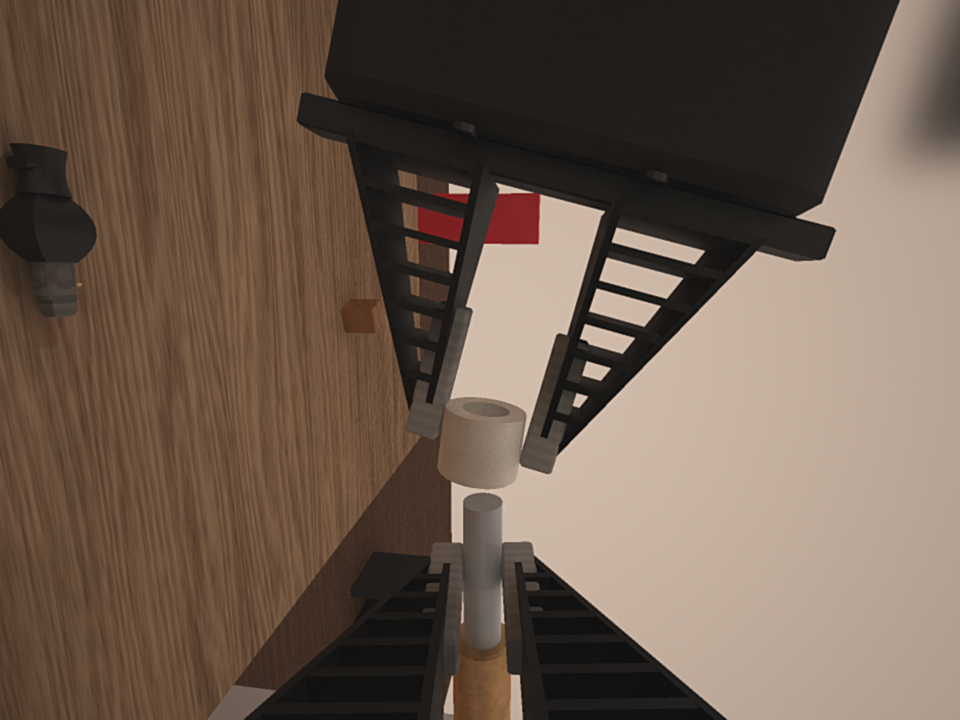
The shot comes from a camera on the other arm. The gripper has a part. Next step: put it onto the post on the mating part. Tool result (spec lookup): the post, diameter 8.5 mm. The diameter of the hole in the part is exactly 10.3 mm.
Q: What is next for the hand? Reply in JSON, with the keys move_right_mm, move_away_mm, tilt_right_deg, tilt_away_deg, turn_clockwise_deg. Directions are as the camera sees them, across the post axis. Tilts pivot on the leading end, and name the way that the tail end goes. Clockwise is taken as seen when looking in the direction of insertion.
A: {"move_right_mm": 1.2, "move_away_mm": -3.3, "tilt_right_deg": -7, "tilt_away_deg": 0, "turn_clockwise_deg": 0}

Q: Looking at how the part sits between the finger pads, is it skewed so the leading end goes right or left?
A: right
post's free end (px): (482, 501)
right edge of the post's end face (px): (502, 501)
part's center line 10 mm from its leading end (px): (483, 427)
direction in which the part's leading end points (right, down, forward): [-0.13, 0.97, 0.19]
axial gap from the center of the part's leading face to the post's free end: 5 mm
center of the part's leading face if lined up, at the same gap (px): (482, 477)
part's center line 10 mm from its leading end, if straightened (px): (477, 427)
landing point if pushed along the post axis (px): (477, 494)
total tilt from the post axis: 7°
